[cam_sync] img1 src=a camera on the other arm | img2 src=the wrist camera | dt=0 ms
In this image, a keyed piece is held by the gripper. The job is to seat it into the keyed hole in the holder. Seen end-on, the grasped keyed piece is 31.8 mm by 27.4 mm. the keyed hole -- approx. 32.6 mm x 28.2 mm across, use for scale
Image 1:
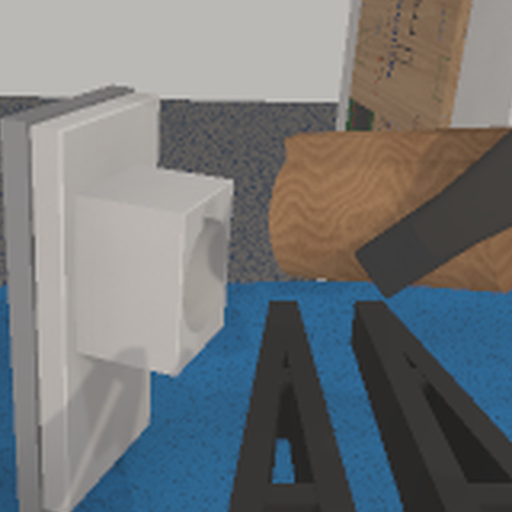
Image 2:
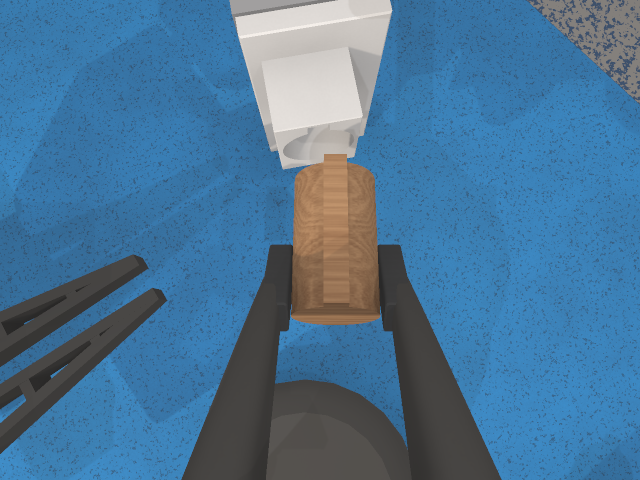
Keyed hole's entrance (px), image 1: (206, 276)
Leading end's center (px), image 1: (298, 216)
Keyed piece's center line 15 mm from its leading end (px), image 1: (360, 218)
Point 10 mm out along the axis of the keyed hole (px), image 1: (245, 284)
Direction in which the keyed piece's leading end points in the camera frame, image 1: [-0.83, -0.10, 0.55]
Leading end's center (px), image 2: (334, 181)
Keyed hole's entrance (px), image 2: (318, 146)
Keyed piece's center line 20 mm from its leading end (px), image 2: (335, 236)
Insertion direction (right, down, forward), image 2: [-0.18, -0.97, 0.17]
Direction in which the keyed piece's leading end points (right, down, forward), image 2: [0.01, -0.93, 0.36]
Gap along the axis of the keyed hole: 20.8 mm
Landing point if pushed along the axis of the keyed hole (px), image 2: (323, 125)
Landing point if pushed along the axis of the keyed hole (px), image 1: (213, 201)

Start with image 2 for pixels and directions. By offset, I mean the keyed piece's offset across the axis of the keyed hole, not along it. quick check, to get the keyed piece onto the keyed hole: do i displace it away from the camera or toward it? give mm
away from the camera, 18.1 mm

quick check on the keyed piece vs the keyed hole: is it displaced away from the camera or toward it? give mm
toward the camera, 18.1 mm

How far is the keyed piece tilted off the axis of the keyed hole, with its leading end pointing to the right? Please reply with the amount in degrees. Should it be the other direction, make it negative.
10

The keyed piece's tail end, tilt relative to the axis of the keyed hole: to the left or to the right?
Left

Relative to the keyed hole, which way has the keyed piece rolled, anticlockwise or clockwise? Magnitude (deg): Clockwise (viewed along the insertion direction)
0 degrees

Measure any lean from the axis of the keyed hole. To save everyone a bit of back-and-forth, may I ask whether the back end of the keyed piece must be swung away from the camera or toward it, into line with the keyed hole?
Away

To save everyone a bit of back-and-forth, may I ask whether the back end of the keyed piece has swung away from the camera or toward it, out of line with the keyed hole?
Toward
